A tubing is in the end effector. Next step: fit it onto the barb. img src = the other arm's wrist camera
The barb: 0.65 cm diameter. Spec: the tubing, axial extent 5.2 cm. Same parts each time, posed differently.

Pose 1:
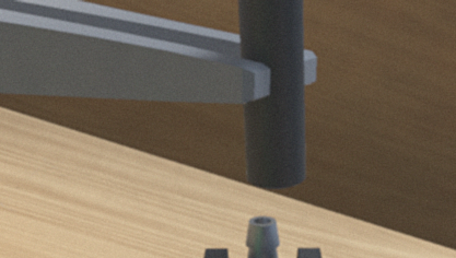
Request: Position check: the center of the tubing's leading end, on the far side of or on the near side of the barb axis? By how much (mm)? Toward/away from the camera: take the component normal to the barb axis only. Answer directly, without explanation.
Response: 3.6 mm to the far side
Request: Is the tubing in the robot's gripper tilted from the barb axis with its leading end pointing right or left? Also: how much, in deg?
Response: 2° right
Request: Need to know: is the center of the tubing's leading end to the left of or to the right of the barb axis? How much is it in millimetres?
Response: 2.5 mm right
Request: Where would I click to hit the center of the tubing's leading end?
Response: (276, 178)
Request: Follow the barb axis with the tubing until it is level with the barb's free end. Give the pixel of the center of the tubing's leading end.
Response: (276, 213)

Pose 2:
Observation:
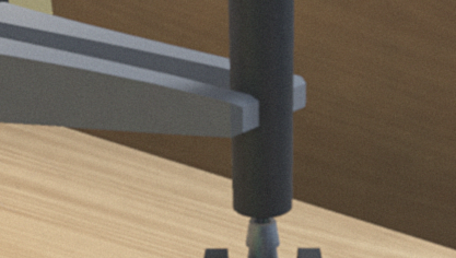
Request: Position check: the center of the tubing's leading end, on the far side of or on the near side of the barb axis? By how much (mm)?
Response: 0.0 mm
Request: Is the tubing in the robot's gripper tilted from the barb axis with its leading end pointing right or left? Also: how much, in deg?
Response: 0°
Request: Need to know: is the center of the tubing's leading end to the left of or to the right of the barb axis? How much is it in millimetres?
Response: 0.0 mm
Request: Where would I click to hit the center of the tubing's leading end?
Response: (262, 208)
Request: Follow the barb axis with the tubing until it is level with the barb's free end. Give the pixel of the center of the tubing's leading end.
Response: (262, 220)

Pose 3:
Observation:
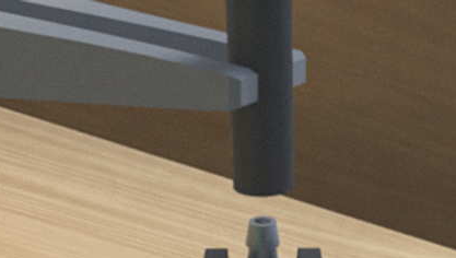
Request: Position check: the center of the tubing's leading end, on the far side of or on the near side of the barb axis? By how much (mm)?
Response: 2.2 mm to the near side
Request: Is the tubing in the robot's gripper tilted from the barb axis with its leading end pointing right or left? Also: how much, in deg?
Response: 1° right
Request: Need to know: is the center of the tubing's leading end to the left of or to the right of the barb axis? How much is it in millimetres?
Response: 0.2 mm right
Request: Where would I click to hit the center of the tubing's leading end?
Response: (263, 188)
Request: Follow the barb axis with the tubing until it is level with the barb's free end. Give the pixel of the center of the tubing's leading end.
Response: (263, 225)
